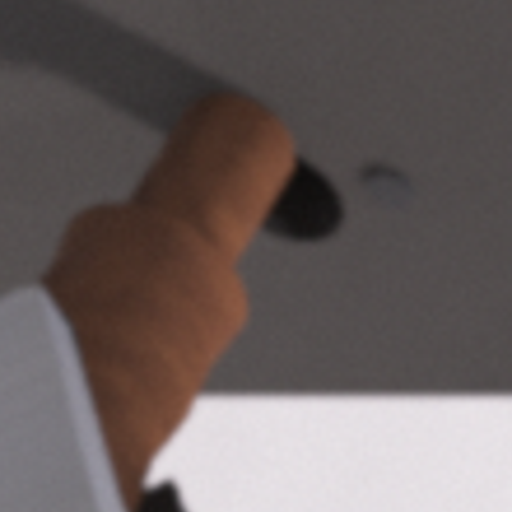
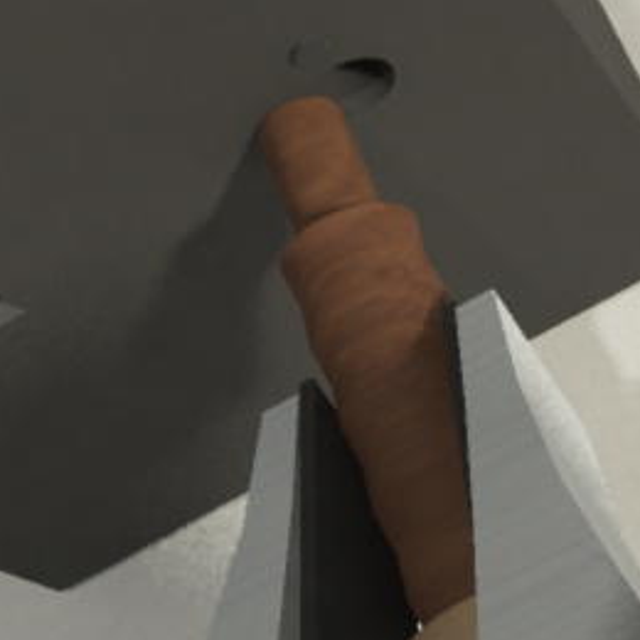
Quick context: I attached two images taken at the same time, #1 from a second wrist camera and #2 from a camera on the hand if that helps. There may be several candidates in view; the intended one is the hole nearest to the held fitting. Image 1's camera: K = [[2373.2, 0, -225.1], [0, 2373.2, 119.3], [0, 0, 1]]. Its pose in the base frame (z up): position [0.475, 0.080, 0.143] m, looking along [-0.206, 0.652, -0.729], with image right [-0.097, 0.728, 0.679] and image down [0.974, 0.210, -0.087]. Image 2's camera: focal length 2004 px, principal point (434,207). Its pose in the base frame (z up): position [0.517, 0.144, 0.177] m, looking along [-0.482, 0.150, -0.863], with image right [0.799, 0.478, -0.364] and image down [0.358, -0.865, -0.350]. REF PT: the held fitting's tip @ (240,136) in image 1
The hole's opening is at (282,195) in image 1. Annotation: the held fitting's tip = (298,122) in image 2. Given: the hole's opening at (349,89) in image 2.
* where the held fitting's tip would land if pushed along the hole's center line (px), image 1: (241,133)
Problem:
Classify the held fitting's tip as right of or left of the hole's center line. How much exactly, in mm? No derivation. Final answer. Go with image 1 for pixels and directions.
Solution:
2.8 mm left
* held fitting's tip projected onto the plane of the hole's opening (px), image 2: (298,120)
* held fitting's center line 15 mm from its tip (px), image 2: (386,338)
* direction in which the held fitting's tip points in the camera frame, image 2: [-0.35, -0.81, 0.48]
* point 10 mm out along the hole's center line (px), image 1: (186,356)
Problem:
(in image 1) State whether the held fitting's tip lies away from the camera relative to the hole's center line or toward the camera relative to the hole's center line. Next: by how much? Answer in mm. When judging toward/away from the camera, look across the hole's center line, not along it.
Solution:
2.2 mm toward
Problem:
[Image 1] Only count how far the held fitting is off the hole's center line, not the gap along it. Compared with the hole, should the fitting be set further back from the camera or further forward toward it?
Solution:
Further back
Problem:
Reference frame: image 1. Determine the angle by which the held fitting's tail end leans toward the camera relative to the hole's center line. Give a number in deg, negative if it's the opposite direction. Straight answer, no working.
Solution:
0
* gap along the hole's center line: 0.1 mm
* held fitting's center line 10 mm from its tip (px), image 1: (141,296)
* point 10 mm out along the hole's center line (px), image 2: (409,229)
